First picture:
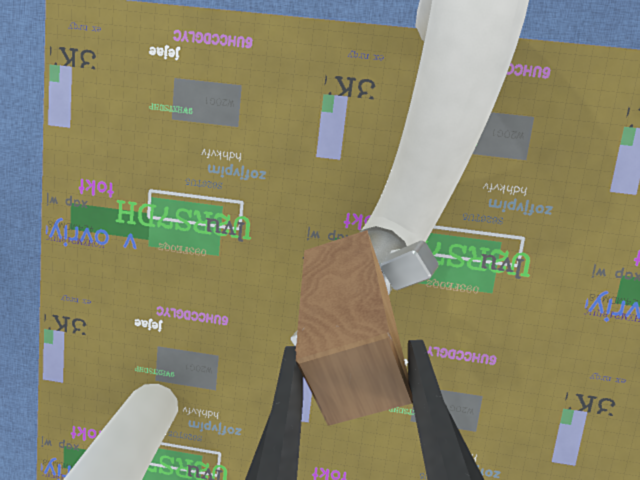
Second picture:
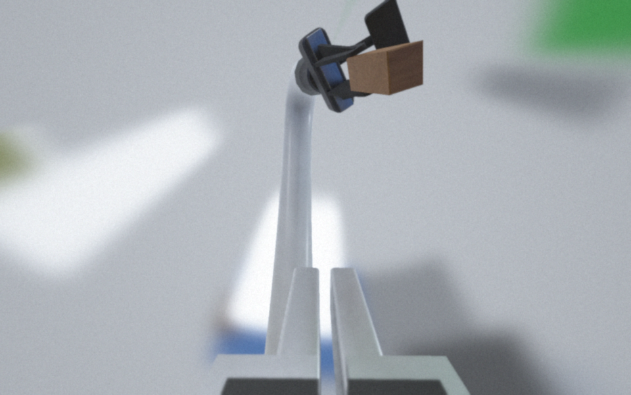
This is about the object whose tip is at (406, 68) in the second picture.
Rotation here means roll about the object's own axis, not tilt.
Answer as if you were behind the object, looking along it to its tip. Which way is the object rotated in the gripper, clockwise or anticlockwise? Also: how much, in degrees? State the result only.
15.6° anticlockwise
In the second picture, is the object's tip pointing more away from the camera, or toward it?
toward
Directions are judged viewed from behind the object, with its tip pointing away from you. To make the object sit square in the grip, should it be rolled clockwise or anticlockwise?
clockwise
